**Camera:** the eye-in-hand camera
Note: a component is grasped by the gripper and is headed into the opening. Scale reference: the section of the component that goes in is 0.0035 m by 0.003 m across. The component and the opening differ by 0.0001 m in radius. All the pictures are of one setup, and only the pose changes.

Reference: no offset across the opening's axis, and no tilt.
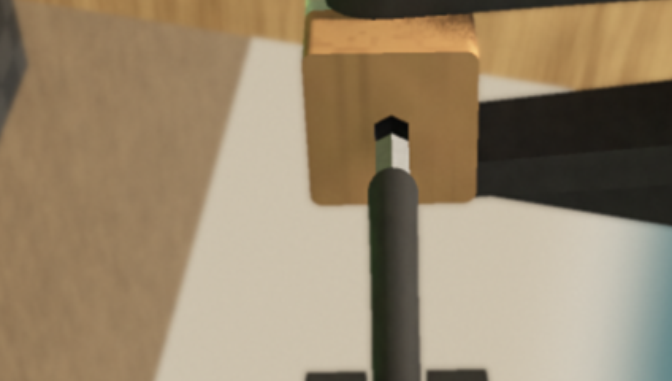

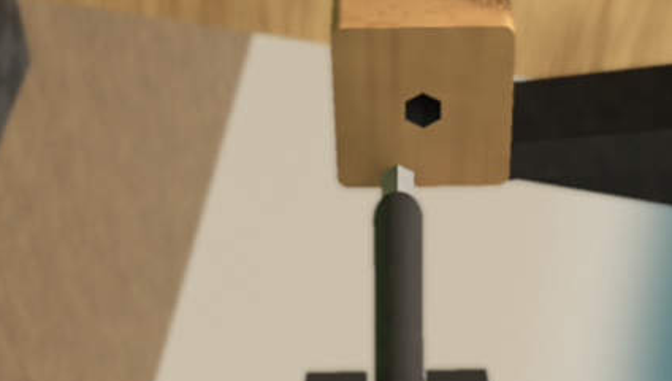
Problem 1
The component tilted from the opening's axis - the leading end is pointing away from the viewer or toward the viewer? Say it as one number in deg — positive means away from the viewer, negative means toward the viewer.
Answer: 5
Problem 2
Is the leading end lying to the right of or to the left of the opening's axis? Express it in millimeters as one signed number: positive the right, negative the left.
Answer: -3
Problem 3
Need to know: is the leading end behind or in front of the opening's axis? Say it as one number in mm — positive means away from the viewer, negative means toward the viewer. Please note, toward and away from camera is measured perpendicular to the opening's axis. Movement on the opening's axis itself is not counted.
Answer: 7
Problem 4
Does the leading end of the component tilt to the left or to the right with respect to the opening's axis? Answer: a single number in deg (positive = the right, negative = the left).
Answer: 0

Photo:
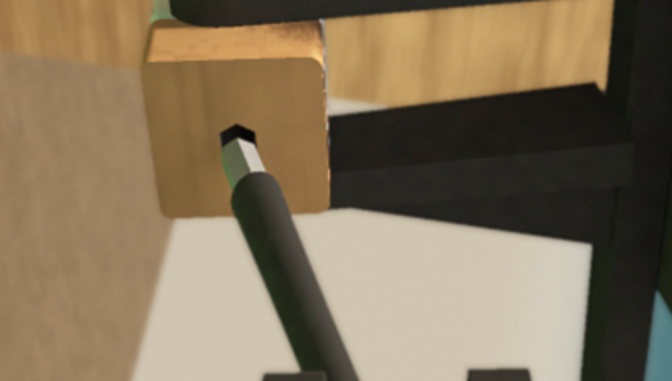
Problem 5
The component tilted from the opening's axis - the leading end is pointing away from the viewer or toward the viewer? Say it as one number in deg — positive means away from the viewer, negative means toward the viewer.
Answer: -1
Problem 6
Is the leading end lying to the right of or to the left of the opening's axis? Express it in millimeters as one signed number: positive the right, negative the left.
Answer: 0
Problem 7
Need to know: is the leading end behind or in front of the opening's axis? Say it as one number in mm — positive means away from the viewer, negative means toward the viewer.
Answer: 0
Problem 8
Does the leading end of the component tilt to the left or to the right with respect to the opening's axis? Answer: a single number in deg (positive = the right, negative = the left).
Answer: -16

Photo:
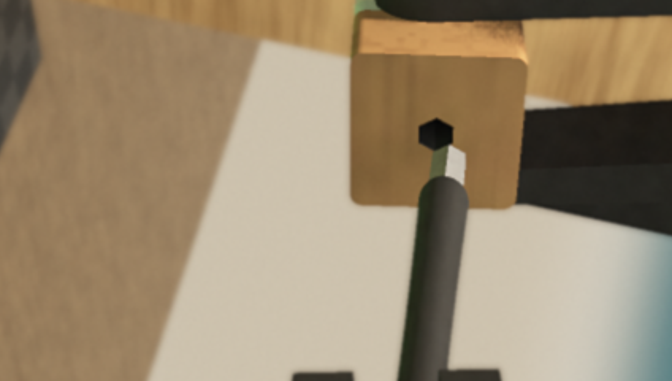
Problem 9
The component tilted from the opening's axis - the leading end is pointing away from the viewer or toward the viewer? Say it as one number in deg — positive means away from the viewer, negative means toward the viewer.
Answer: 2
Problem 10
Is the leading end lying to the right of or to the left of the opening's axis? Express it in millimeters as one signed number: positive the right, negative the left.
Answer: 1
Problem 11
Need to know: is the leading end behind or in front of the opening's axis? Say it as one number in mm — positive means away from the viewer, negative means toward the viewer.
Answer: 1
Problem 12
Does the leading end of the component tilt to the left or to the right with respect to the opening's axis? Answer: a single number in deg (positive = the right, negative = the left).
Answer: 5

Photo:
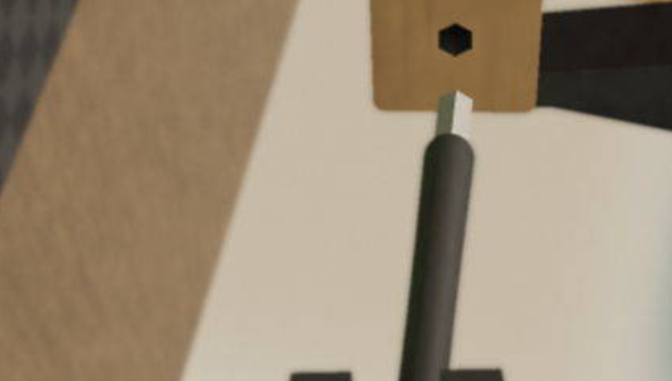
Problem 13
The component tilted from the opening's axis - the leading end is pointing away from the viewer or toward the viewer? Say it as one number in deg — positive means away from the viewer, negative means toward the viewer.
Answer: -4
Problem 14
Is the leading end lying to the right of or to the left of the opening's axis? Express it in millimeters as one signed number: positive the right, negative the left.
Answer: 0
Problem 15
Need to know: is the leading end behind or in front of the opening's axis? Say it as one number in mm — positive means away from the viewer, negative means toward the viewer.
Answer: 0
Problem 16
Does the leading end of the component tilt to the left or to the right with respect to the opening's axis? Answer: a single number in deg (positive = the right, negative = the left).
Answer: 4

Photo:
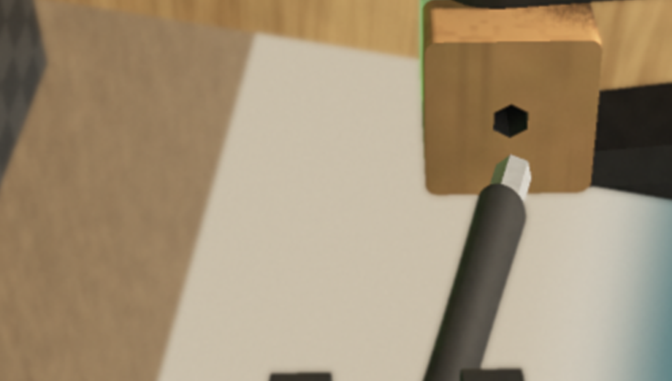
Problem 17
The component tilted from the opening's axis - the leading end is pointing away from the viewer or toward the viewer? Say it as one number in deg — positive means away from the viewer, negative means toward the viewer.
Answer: 5
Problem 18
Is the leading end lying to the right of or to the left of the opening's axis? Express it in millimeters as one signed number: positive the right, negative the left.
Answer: 0
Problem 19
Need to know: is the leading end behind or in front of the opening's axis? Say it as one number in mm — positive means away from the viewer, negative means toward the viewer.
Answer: 3
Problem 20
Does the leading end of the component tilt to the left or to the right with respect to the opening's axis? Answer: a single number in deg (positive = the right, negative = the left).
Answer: 13

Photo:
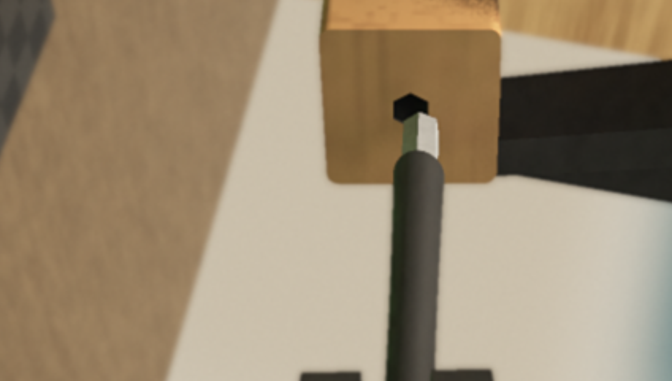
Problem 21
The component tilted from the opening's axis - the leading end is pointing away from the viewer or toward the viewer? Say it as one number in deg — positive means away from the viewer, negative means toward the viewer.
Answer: -2
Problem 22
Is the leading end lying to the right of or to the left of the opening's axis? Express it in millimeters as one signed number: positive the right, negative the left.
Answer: 1
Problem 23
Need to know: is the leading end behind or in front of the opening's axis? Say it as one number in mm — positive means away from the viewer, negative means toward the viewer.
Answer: 1
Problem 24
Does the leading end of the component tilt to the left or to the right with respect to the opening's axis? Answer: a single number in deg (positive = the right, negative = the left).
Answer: 2
